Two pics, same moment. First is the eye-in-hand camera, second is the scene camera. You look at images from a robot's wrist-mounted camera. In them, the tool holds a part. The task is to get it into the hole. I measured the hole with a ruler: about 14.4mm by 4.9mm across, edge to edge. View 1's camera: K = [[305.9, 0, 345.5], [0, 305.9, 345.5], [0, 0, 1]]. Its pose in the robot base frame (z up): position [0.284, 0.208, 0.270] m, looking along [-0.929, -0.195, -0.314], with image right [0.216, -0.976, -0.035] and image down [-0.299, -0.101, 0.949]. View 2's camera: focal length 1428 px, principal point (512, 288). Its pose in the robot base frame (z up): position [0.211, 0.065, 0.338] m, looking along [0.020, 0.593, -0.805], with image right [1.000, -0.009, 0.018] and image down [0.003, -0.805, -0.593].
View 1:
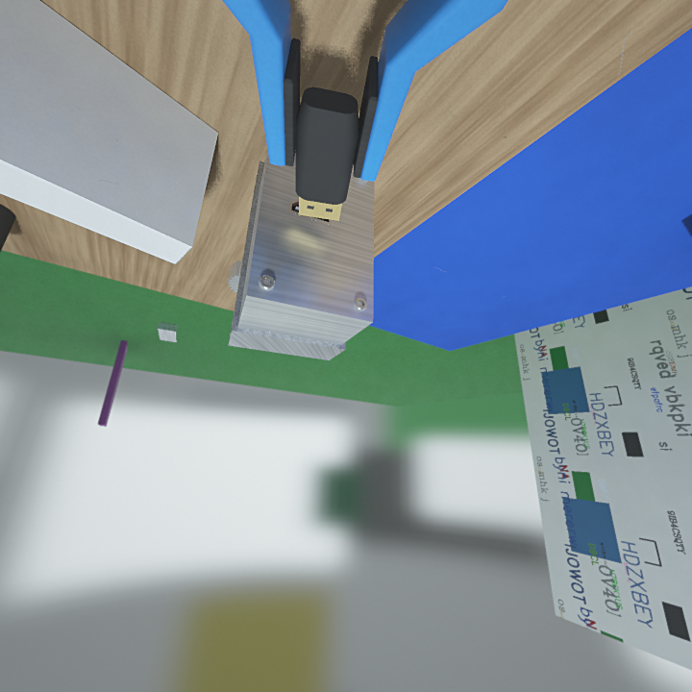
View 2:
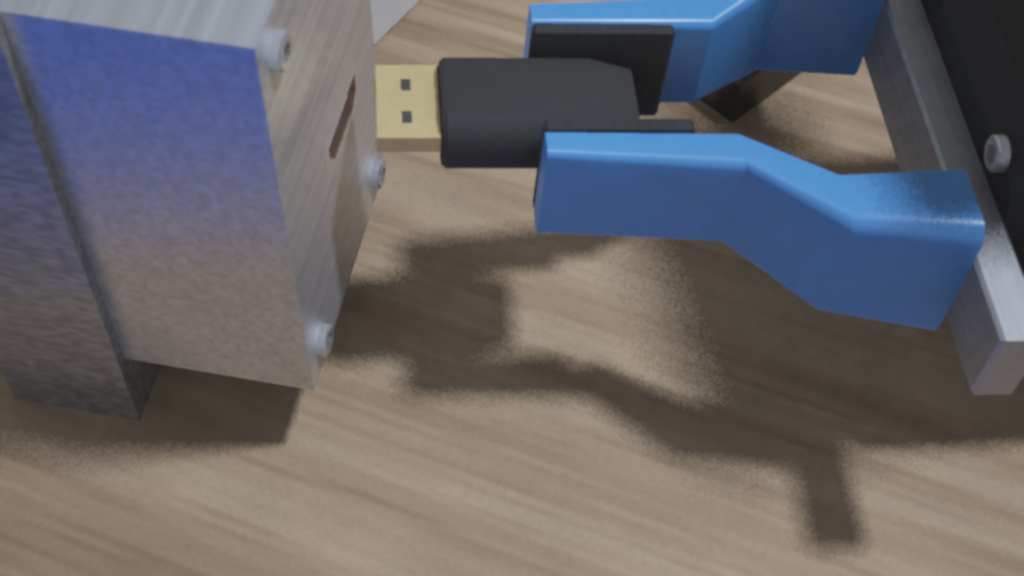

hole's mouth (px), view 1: (311, 211)
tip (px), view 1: (319, 213)
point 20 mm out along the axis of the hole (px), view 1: (330, 168)
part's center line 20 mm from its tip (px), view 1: (324, 160)
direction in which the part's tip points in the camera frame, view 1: [-0.16, 0.36, 0.92]
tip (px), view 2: (374, 112)
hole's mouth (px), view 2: (342, 121)
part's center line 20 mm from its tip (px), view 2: (519, 112)
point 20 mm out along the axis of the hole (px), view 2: (481, 142)
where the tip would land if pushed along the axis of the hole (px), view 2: (337, 106)
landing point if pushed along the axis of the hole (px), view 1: (314, 223)

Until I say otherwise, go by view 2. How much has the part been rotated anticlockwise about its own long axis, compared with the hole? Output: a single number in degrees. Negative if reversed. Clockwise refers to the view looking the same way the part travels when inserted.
-1.5

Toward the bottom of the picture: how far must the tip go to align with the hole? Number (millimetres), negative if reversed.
+1.9

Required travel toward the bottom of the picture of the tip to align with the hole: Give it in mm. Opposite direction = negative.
+1.9

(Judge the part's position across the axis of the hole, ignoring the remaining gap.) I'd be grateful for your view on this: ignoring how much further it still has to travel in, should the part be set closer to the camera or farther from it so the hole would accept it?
farther

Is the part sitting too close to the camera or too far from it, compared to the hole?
Too close

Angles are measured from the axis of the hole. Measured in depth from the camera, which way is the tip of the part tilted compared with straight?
Toward the camera

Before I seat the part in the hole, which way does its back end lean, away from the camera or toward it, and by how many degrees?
Away from the camera, by 12.6 degrees.

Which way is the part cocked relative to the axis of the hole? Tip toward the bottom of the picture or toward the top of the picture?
down

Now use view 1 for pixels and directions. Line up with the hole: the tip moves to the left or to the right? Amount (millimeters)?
2.9 mm left

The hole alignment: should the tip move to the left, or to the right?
left
